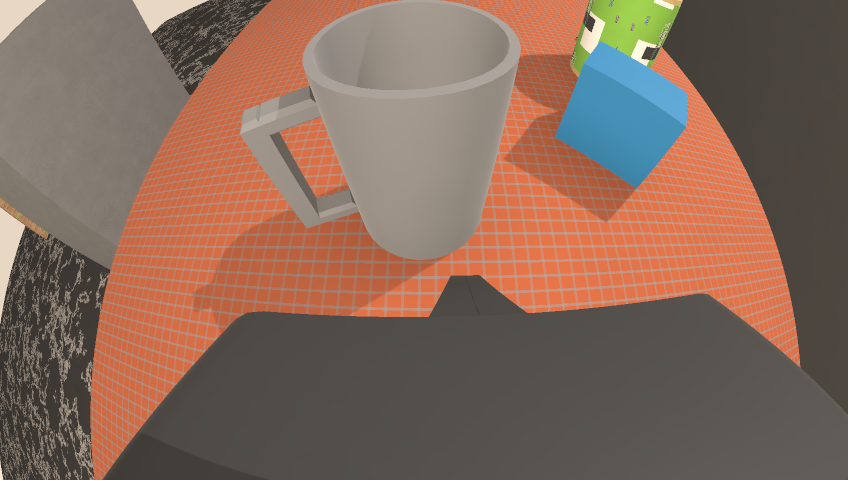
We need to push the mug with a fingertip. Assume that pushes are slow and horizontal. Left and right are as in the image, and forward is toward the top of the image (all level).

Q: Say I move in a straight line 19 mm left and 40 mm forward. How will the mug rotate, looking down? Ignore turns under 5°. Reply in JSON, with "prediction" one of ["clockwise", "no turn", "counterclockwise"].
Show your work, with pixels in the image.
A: The push goes from (464, 280) to (420, 199).
In the image, it goes mostly up.
The center of mass is at (403, 153). Projected to the push's height, it's at (407, 180).
The push's line passes through the center of mass.
Pushing up, through the center of mass, slides it with almost no turn.
Answer: {"prediction": "no turn"}

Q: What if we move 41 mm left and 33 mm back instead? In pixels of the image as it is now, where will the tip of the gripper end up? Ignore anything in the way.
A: (364, 357)
